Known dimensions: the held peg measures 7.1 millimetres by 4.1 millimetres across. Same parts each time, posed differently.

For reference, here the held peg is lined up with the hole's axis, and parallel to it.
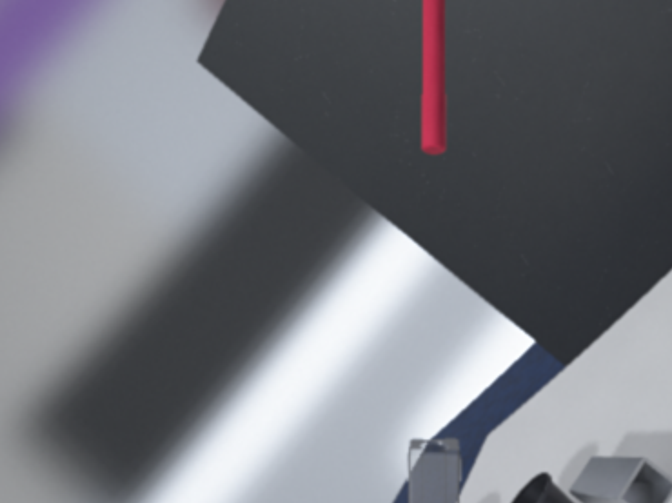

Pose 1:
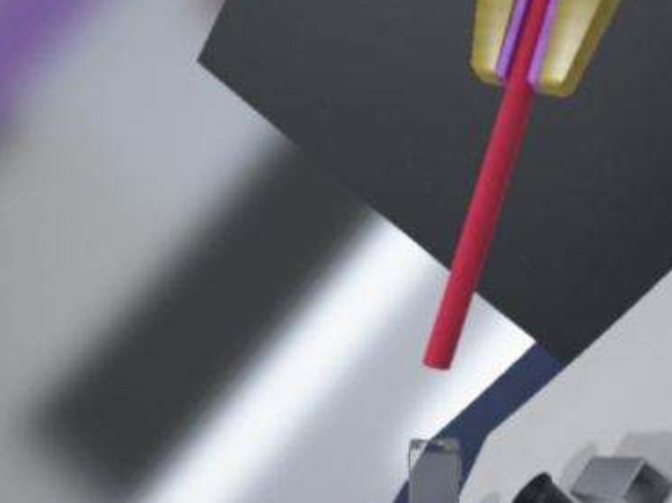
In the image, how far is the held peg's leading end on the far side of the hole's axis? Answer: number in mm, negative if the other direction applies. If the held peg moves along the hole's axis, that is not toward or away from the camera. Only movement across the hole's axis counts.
-9
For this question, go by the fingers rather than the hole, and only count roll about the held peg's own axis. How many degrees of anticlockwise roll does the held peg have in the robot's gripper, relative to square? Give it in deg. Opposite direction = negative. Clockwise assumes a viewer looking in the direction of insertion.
-3
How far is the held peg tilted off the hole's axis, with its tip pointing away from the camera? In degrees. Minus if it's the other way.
0
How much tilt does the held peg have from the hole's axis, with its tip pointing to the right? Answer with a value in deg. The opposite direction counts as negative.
-17
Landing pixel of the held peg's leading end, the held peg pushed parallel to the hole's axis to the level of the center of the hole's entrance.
(435, 459)

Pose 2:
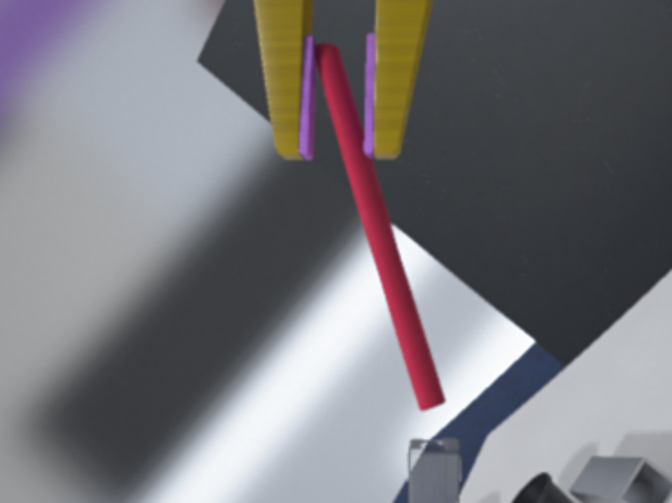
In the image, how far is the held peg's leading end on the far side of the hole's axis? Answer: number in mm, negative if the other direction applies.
3
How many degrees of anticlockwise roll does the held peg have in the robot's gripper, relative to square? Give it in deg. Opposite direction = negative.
-30
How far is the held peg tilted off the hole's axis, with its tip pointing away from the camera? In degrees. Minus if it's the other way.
-6
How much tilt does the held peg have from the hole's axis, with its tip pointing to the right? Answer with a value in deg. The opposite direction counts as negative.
17
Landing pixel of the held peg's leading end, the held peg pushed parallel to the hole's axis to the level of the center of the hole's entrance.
(433, 442)

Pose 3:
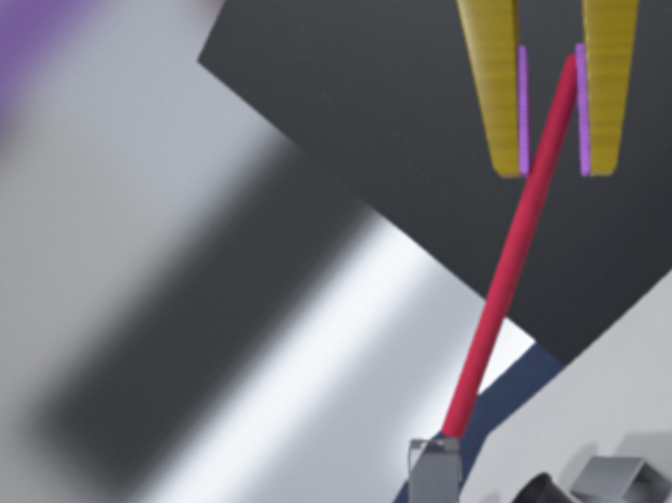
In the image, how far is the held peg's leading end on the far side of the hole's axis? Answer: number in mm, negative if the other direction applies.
-3
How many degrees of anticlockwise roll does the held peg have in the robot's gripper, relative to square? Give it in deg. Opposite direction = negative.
2
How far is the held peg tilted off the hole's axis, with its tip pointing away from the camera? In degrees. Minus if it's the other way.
-7
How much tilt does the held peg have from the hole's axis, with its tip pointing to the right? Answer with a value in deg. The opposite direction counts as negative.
-20
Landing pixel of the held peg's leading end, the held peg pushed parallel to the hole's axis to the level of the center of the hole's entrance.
(450, 450)

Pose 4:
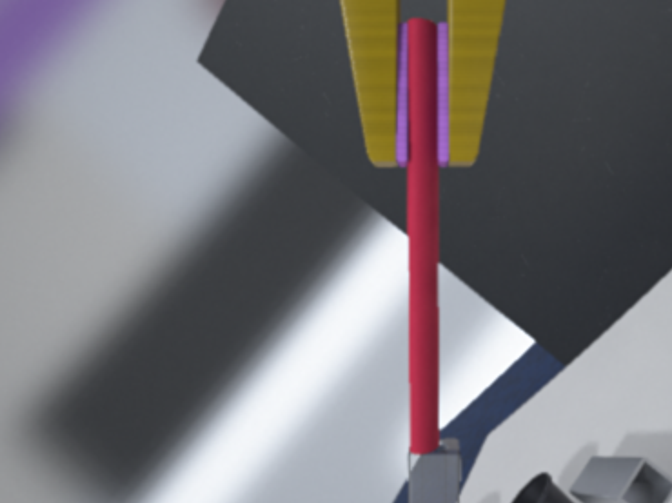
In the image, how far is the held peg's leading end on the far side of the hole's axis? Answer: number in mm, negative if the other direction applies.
-3
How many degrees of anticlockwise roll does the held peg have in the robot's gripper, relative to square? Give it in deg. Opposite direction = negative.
-31
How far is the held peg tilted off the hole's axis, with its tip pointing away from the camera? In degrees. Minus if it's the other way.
5
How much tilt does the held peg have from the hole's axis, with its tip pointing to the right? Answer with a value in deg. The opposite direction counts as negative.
0
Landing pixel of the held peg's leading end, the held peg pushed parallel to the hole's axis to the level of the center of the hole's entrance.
(424, 451)

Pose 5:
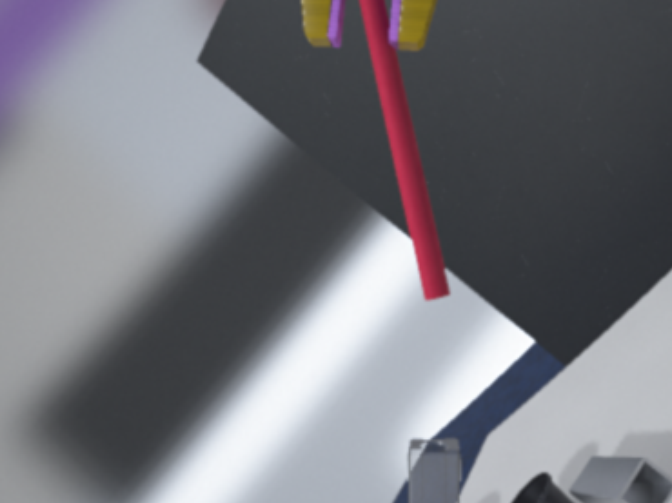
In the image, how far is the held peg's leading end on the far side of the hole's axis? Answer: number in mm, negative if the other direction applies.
4
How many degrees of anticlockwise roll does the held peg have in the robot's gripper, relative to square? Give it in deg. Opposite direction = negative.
-26
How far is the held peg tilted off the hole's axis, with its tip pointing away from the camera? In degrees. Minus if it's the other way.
0
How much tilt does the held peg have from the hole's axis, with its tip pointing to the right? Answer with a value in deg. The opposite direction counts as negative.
13
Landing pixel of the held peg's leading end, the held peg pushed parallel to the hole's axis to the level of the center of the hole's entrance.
(438, 440)

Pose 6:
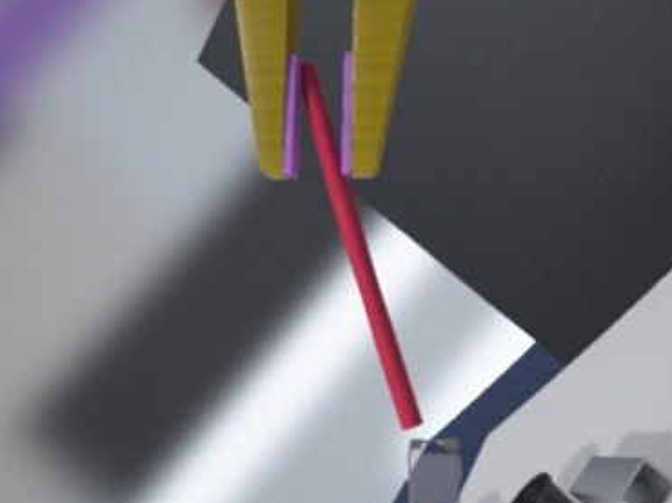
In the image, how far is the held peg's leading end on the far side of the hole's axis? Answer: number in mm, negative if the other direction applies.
1
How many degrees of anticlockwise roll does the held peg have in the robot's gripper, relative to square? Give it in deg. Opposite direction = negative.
-1
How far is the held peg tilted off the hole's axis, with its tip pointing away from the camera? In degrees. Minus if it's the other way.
-9
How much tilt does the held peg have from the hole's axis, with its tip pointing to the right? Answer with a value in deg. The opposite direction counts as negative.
18
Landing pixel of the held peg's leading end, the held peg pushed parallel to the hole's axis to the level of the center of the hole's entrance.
(413, 444)

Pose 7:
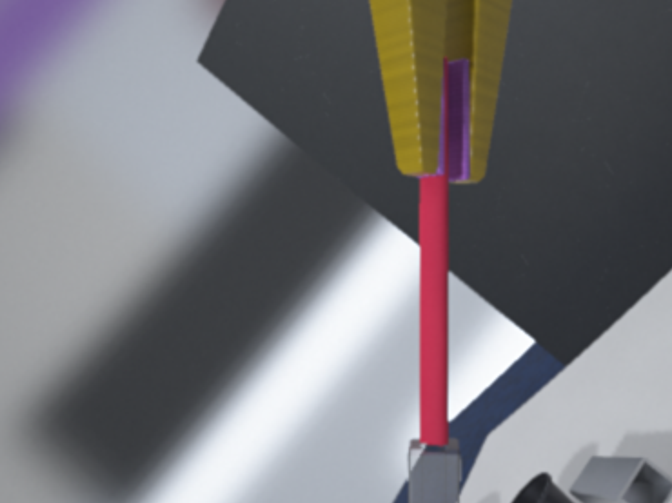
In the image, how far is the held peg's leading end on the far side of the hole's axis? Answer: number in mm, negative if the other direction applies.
0
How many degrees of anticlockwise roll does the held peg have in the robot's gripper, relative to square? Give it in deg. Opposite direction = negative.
-14
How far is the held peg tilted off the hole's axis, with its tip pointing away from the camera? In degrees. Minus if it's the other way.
-8
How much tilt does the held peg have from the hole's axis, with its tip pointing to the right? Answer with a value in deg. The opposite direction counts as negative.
0
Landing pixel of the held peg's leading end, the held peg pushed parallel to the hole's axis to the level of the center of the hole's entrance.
(433, 446)
